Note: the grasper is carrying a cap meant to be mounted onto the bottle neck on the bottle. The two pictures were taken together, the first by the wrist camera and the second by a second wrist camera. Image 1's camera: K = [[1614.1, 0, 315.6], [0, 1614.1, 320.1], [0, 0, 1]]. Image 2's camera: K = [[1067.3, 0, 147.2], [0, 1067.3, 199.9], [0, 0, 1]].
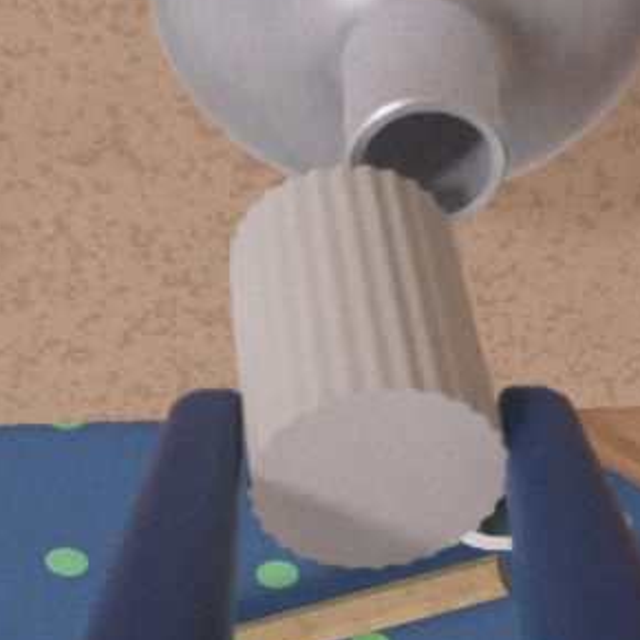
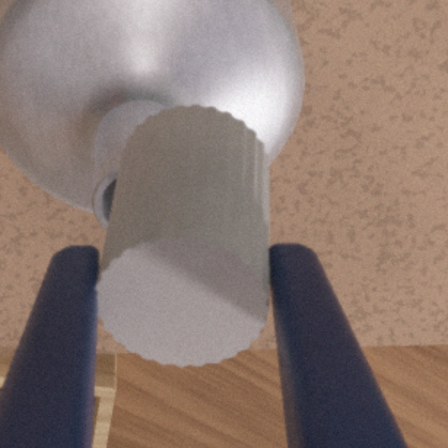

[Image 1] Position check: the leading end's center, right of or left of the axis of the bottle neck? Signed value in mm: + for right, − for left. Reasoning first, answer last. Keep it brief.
Leading end at [342, 256], bottle neck at [426, 166]
Gap along the axis ≈ 2.5 mm
Pushed straight on, it lands at [341, 240]
Its miss has a component of 88.9 px left
Scale that way ≈ 10.49 px/mm
Offset = 88.9 / 10.49 = 8.5 mm
Final answer: -8.5
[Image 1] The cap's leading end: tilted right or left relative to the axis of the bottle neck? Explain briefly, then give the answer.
Leading end at [342, 256]
20 mm back along its center line: [365, 401]
If it were straight, that would be at [344, 402]
The difference has a component of 20.9 px right
At about 11.51 px/mm, that's 20.9 / 11.51 = 1.8 mm
Its rear end leans asin(1.8 / 20) = 5° that way, so its leading end points left
Final answer: left
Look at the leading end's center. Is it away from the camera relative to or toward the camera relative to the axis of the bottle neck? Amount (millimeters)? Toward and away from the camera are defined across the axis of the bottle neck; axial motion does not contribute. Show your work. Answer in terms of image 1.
Image 1: leading end at [342, 256], bottle neck at [426, 166]
Image 2: leading end at [194, 167], bottle neck at [141, 204]
Let g be the gap along the axis, d the offset away from image 1's camera, and s the offset to the right in image 1
s ≈ -8.5 mm
In image 1 it looks 7.8 mm out along the axis: 0.59 g + 0.81 d + 0.04 s = 7.8
In image 2 it looks -5.6 mm out along the axis: 0.61 g - 0.79 d + 0.06 s = -5.6
Solving: g = 2.4 mm, d = 8.3 mm
Final answer: 8.3 mm away
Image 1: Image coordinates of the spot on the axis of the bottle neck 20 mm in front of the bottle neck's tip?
[439, 306]
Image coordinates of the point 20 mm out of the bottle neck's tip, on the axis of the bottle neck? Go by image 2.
[140, 292]
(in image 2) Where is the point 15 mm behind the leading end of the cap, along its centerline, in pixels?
[188, 231]
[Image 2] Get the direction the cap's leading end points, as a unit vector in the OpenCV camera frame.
[0.09, -0.60, 0.79]
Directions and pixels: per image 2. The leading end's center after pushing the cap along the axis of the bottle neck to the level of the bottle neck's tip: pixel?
[194, 157]
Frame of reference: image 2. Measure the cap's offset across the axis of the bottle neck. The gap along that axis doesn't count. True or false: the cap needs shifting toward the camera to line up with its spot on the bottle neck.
False
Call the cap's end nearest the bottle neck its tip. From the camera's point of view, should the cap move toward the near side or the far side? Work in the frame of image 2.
Toward the far side.
